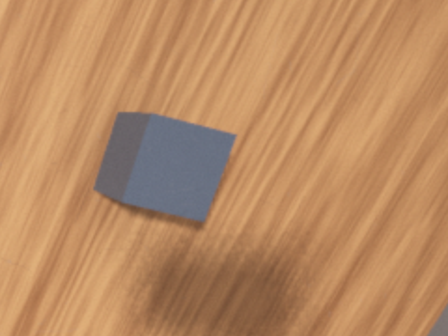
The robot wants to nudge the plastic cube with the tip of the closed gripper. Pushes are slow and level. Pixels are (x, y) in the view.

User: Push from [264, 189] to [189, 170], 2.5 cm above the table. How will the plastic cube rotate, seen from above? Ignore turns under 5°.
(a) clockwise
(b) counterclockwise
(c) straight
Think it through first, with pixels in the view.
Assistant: In the view, it goes mostly left.
The center of mass is at [158, 164]. Projected to the push's height, it's at [170, 167].
The push's line passes through the center of mass.
Pushing left, through the center of mass, slides it with almost no turn.
Answer: c
